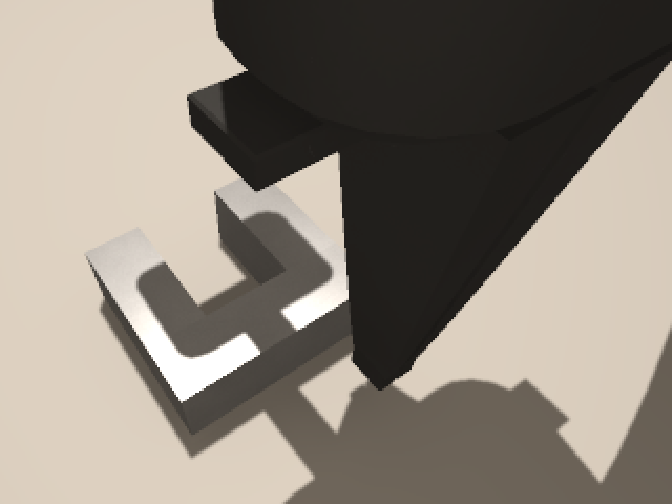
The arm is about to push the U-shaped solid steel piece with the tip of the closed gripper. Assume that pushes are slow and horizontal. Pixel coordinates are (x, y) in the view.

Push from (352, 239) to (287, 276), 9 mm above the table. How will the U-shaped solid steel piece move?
It slides along with almost no turn.
